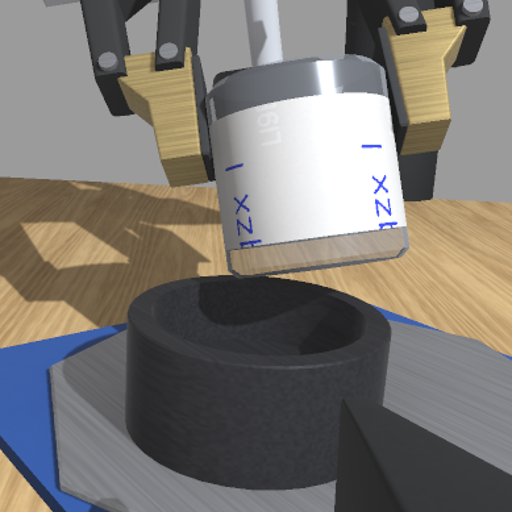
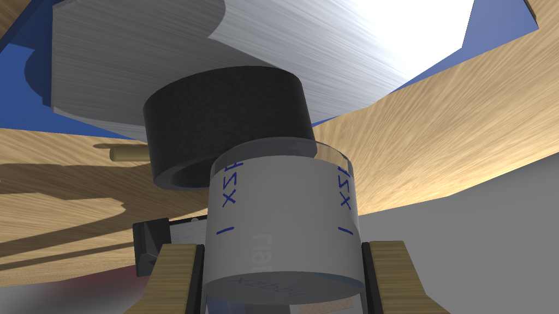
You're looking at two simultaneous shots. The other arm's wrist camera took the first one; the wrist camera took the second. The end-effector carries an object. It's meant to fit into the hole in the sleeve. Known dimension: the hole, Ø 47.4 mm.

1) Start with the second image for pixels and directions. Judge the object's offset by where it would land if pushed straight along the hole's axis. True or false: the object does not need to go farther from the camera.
False
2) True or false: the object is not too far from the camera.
True
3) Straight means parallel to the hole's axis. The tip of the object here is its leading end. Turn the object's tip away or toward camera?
toward
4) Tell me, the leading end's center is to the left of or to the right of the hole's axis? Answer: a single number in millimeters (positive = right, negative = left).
14
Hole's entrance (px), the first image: (258, 312)
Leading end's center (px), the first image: (318, 267)
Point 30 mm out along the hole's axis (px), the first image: (268, 178)
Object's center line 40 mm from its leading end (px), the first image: (295, 103)
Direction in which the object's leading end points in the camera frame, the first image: [0.13, 0.99, -0.03]
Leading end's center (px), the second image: (281, 169)
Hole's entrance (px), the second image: (237, 170)
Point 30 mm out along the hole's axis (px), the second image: (254, 255)
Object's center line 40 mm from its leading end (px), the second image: (283, 303)
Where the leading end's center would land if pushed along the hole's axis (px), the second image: (277, 149)
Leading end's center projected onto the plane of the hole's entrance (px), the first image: (315, 292)
